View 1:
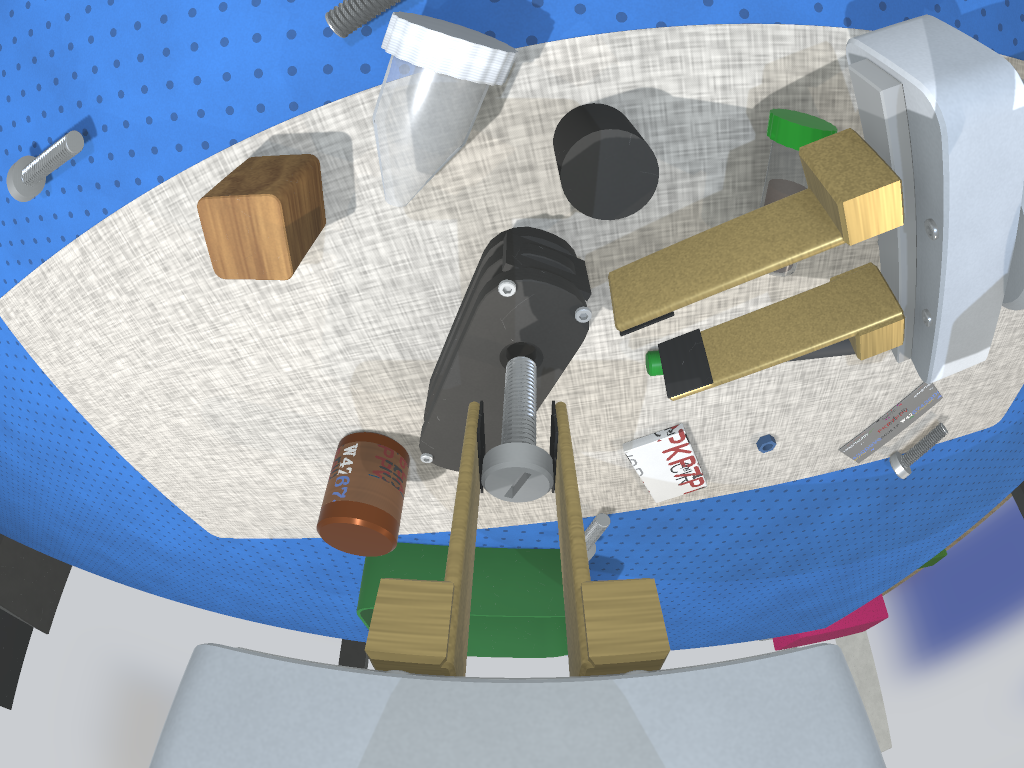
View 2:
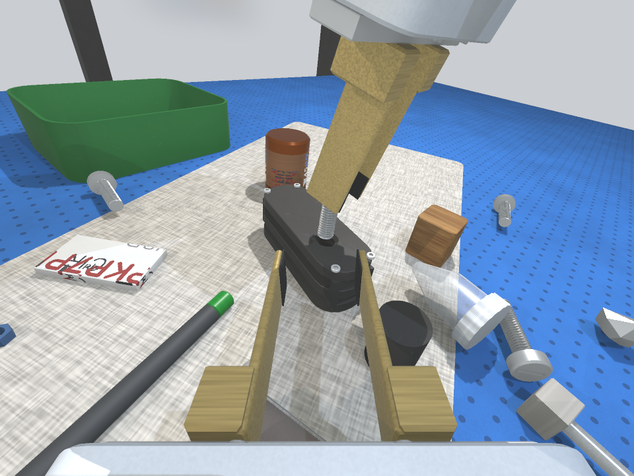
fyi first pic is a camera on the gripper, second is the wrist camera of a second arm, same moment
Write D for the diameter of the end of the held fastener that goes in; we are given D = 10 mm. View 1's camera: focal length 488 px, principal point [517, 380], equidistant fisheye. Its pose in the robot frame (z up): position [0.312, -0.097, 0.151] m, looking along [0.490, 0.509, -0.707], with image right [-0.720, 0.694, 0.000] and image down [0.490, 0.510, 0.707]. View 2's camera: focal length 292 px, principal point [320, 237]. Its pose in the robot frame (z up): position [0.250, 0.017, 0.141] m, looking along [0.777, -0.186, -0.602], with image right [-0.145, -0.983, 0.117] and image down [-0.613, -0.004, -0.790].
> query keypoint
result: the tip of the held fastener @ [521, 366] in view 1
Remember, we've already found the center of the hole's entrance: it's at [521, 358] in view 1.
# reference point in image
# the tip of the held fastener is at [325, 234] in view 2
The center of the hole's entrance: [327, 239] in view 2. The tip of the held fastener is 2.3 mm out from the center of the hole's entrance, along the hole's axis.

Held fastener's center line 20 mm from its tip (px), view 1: [519, 412]
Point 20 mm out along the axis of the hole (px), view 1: [521, 403]
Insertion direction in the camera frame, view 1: [0.00, -0.71, 0.71]
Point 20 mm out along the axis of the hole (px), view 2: [331, 211]
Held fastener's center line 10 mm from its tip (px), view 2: [327, 221]
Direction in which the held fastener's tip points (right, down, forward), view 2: [-0.14, 0.80, 0.59]
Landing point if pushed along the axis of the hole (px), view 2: [324, 237]
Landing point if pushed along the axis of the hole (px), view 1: [521, 362]

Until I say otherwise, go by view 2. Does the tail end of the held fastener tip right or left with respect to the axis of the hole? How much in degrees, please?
1.4° right

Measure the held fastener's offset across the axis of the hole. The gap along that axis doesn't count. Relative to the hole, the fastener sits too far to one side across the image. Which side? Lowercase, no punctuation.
left

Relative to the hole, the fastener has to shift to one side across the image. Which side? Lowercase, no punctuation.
right

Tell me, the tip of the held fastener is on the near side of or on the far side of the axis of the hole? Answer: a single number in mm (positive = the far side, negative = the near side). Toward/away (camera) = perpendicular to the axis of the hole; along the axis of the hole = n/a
0.9

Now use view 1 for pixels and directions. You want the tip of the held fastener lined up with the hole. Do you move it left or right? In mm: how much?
0.0 mm

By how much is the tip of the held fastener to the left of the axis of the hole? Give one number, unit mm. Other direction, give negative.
0.0
